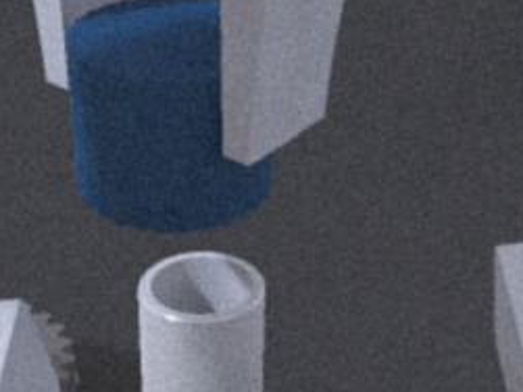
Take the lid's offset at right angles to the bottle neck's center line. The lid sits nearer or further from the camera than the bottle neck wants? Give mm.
Nearer, 3.4 mm.
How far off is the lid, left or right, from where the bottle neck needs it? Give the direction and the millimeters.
2.9 mm left
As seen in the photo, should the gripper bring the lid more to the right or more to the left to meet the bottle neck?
It should bring it more to the right.
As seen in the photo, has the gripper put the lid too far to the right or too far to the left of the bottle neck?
It has put it too far to the left.
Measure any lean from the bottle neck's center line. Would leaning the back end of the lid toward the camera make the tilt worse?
Yes
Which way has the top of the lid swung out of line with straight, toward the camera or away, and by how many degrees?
Toward the camera, 4°
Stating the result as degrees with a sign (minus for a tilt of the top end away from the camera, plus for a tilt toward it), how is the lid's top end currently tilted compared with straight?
+4°
